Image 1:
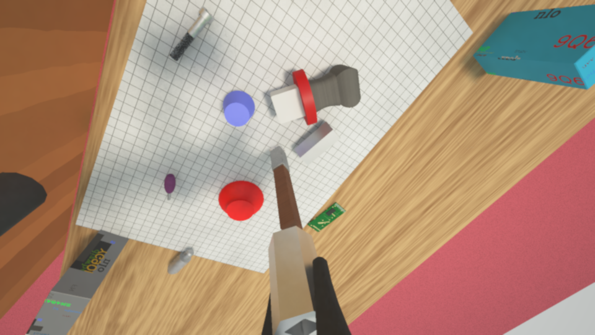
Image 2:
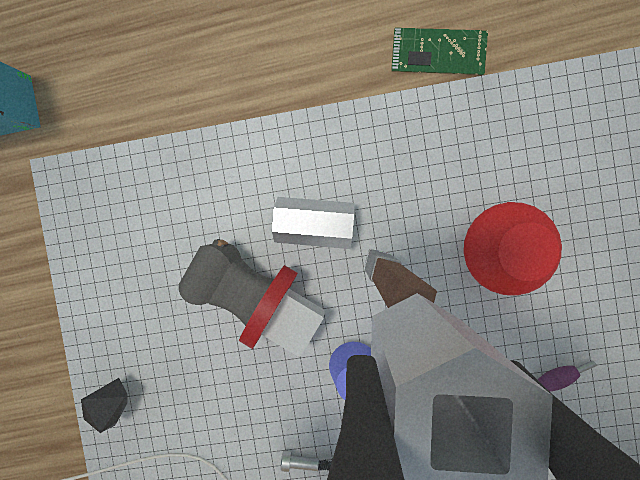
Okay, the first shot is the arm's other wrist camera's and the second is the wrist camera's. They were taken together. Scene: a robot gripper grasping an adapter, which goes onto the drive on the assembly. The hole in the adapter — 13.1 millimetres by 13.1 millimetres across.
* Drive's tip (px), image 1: [291, 229]
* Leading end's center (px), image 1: [289, 242]
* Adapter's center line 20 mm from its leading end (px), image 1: [294, 270]
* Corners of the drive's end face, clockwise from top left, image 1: [281, 229], [294, 222], [301, 230], [289, 237]
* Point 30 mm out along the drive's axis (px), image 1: [298, 266]
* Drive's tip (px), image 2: [414, 303]
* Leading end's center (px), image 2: [415, 342]
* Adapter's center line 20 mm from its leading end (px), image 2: [431, 368]
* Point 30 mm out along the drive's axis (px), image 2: [436, 328]
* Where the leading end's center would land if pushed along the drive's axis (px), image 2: [405, 327]
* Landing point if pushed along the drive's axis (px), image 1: [286, 222]
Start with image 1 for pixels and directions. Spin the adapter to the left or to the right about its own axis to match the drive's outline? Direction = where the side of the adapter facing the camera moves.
Right
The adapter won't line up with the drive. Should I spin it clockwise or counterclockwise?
Spin it 12° clockwise.
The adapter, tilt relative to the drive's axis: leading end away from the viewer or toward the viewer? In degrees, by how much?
0°
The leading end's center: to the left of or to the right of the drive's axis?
Left
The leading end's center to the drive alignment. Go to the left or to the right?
Right
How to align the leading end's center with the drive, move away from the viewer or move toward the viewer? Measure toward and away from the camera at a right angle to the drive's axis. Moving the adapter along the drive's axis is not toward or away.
Away
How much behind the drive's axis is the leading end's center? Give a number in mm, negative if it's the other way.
-8
